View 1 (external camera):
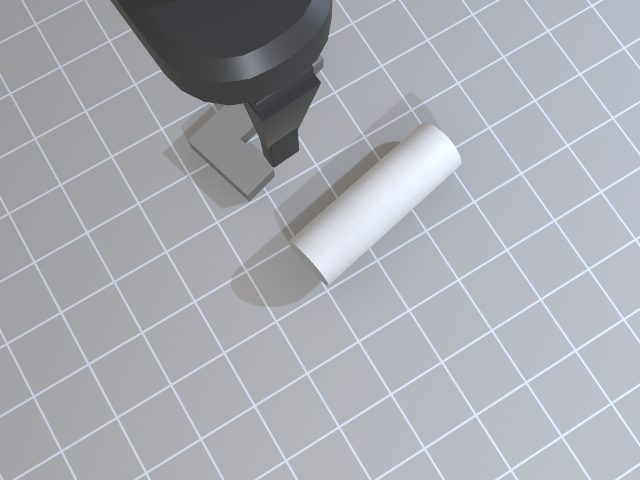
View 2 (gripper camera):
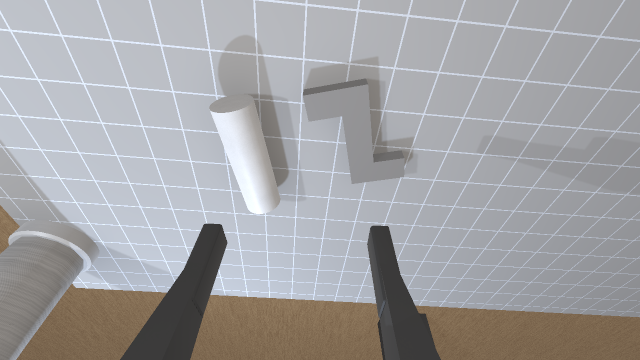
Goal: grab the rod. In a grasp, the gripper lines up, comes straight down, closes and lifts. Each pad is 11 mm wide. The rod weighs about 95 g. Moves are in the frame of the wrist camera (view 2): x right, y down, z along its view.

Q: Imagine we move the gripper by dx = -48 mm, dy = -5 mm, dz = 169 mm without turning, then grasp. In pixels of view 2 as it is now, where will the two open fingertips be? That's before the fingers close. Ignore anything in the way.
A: (235, 197) and (295, 198)

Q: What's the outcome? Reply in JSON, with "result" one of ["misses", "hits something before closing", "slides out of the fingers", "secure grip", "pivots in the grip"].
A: {"result": "secure grip"}

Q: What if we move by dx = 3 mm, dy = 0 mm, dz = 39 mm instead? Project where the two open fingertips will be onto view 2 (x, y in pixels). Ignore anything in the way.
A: (252, 220) and (361, 221)

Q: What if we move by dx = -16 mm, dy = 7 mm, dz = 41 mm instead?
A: (222, 231) and (329, 232)
